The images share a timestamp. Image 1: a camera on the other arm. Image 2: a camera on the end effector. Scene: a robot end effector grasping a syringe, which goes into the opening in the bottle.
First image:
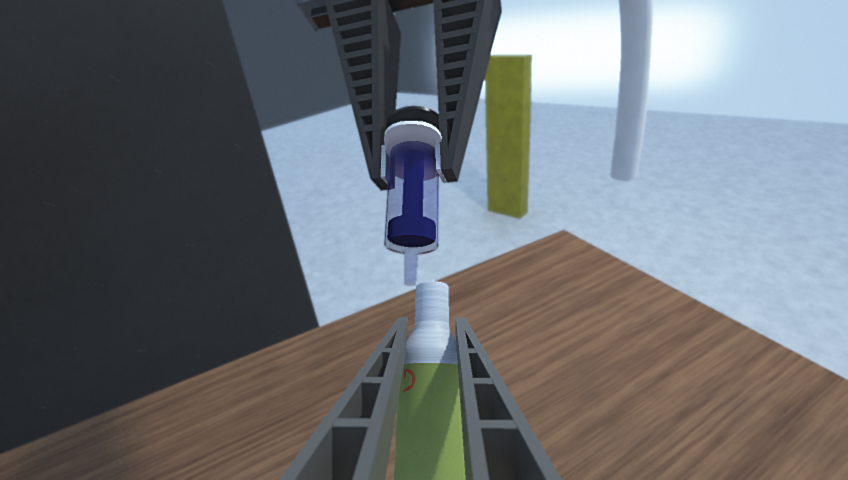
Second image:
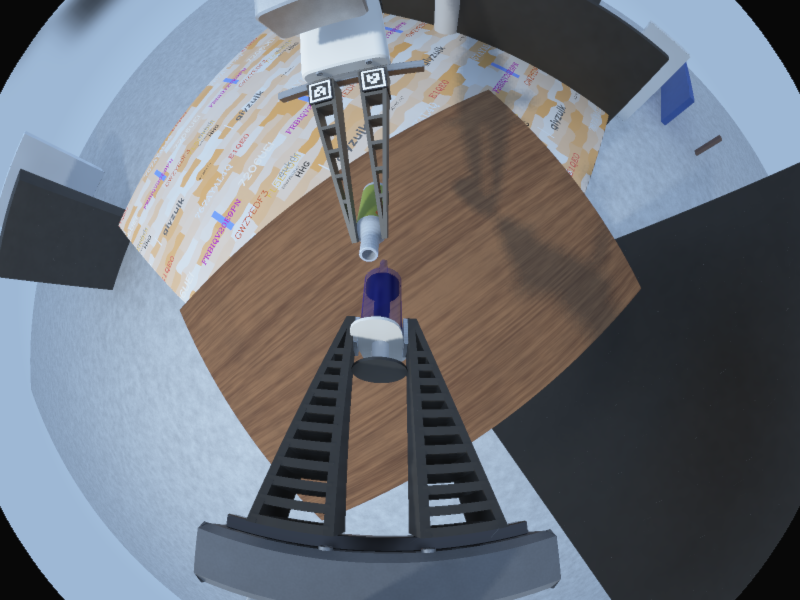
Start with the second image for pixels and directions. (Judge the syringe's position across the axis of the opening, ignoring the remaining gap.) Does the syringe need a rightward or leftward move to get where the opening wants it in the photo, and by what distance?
Leftward, 10.0 mm

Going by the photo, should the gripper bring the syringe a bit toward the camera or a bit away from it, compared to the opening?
A bit toward the camera, 3.2 mm.

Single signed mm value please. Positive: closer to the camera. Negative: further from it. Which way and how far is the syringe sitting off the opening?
-3.2
